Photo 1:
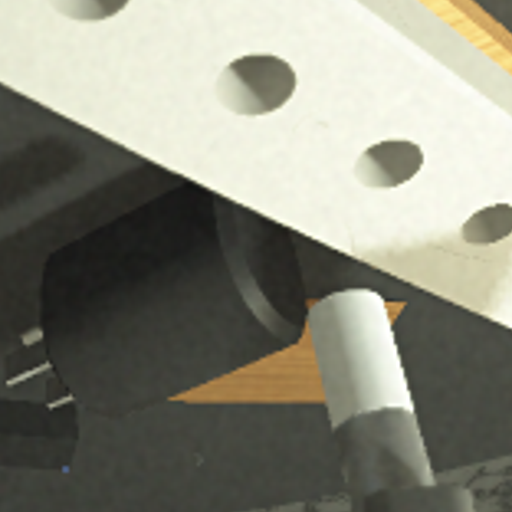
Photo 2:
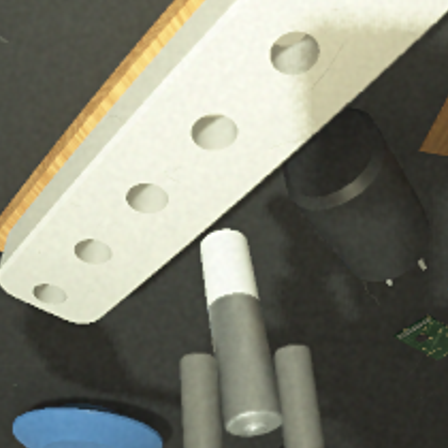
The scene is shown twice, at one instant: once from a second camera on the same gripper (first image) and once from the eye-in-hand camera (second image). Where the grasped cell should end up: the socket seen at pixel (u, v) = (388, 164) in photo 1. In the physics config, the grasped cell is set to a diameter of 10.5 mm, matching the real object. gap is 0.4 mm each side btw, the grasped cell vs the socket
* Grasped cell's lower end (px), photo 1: (344, 308)
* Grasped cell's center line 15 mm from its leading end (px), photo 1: (370, 407)
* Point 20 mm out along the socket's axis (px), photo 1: (422, 266)
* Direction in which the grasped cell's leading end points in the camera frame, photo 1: [-0.25, -0.73, 0.63]
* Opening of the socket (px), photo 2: (214, 132)
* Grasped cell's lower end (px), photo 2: (223, 244)
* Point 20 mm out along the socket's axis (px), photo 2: (217, 189)
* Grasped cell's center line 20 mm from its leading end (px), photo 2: (235, 317)
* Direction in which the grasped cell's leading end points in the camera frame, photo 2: [-0.15, -0.55, 0.82]
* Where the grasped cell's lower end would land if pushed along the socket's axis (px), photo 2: (218, 170)
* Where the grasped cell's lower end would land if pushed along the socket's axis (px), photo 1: (310, 175)

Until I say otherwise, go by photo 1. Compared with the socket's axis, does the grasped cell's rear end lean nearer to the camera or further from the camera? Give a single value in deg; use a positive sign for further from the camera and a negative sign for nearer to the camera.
4

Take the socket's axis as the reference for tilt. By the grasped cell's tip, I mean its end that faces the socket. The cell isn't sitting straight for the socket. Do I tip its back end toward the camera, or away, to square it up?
Toward

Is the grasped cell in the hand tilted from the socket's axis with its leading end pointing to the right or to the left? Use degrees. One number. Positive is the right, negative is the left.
1

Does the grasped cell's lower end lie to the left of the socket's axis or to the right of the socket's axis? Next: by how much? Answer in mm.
12 mm left

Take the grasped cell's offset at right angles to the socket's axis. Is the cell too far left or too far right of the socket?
left

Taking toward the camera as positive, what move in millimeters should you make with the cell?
-3 mm
